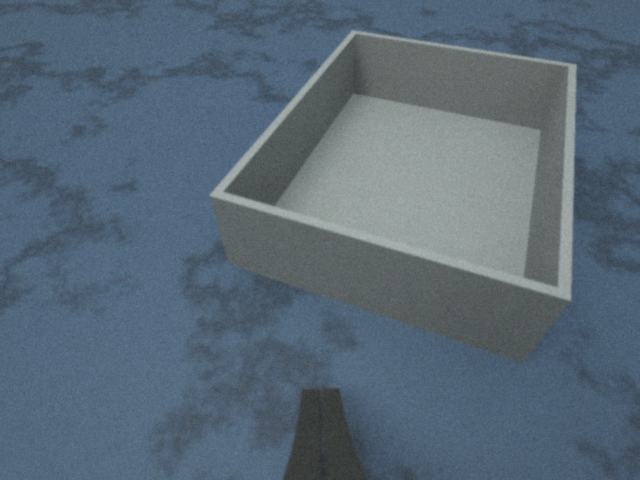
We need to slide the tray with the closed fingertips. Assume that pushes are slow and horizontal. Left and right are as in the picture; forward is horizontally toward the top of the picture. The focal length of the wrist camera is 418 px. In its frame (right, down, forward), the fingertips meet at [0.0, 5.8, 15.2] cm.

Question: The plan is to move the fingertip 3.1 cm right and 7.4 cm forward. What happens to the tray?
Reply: It slides along with almost no turn.

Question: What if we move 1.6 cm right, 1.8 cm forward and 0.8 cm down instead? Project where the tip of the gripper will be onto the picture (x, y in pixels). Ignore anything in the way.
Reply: [359, 361]
